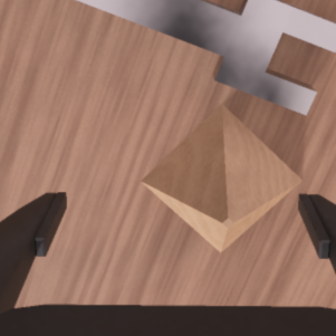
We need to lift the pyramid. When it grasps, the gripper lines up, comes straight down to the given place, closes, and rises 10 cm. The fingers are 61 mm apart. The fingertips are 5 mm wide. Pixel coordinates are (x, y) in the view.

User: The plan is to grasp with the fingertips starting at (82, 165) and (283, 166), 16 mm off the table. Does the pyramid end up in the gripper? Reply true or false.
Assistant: false
